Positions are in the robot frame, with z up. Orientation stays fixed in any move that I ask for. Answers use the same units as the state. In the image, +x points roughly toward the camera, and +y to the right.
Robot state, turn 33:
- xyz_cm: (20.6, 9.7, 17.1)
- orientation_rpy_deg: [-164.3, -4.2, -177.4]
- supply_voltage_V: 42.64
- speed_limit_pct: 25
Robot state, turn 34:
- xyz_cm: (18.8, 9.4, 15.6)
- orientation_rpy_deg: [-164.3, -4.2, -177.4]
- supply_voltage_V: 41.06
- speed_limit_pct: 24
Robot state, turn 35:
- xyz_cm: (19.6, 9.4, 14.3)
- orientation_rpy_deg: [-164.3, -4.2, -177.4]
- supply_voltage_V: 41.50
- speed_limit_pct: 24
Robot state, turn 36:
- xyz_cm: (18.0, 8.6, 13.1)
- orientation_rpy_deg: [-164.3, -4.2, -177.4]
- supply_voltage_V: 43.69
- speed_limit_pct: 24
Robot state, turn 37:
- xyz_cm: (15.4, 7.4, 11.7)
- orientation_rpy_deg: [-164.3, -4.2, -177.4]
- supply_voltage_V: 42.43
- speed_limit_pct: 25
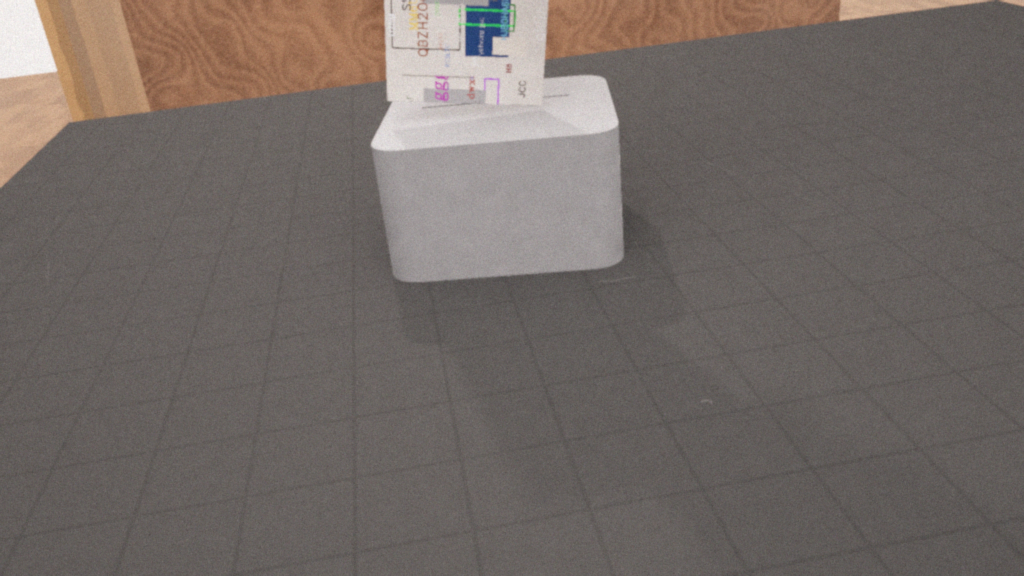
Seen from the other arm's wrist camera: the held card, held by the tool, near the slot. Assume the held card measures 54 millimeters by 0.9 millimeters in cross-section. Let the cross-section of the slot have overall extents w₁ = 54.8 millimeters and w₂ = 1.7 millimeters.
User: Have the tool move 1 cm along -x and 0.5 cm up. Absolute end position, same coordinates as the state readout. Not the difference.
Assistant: (14.4, 7.4, 12.2)
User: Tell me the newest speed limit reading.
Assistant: 25%
